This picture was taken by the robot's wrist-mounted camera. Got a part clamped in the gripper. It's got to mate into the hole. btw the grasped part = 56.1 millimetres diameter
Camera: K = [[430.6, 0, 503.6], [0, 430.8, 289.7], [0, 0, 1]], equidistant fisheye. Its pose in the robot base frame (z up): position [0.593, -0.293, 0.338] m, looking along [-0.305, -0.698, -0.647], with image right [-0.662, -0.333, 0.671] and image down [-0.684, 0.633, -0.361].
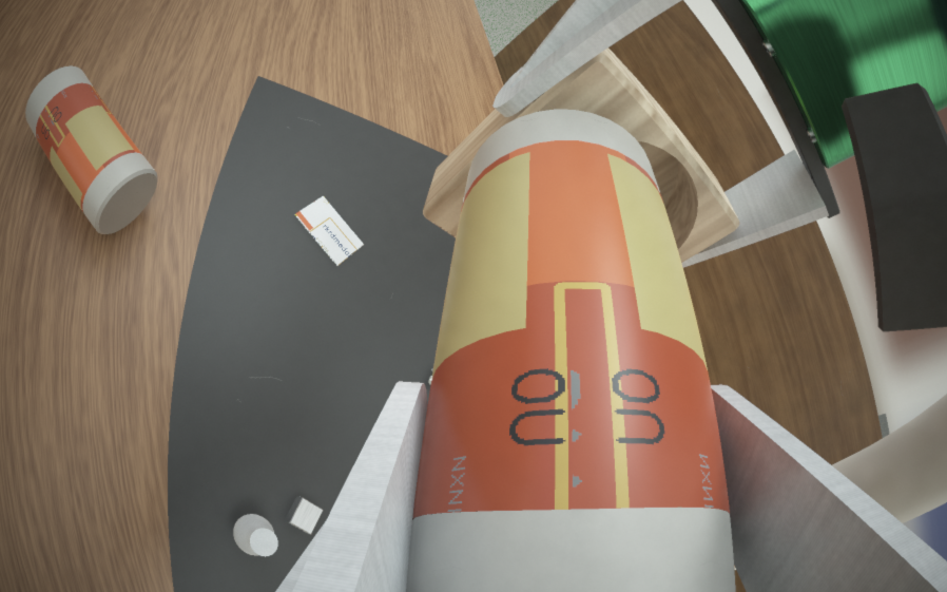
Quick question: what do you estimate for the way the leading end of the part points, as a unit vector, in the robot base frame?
[0.31, -0.95, -0.08]

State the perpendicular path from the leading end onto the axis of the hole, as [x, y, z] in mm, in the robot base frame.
[-22.9, -6.9, 2.2]

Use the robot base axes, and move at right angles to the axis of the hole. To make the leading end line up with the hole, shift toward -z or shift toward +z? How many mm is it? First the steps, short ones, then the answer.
Move to the right ≈ 14.7 mm, along [-0.48, -0.25, 0.84]
Move further from the camera ≈ 19.0 mm, along [-0.83, -0.17, -0.53]
z: 14.7 × 0.84 + 19.0 × -0.53 = 2.3 mm
Answer: +z, 2.3 mm

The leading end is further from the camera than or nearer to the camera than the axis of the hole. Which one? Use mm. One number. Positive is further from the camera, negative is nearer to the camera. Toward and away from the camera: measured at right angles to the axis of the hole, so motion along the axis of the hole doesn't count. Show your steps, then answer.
Leading end at [560, 187], hole at [611, 218]
Gap along the axis ≈ 5.1 mm
Pushed straight in, it lands at [559, 178]
Its miss has a component of 46.9 px nearer to the camera
Scale that way ≈ 2.47 px/mm
Offset = 46.9 / 2.47 = 19.0 mm
Answer: -19.0

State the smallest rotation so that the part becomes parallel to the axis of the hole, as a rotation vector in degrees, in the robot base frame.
[2, 1, -2]

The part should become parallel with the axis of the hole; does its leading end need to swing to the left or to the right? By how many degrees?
Left, 1°

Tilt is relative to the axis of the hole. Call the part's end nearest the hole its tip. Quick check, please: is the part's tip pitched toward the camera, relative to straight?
Yes

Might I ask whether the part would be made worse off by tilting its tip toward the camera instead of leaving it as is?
Yes
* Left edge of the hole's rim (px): [523, 231]
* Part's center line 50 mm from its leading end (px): [567, 326]
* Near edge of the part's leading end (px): [543, 114]
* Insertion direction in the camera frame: [0.05, -0.74, 0.67]
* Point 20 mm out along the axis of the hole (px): [620, 259]
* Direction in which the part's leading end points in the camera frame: [0.05, -0.78, 0.62]
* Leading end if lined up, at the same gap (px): [613, 228]
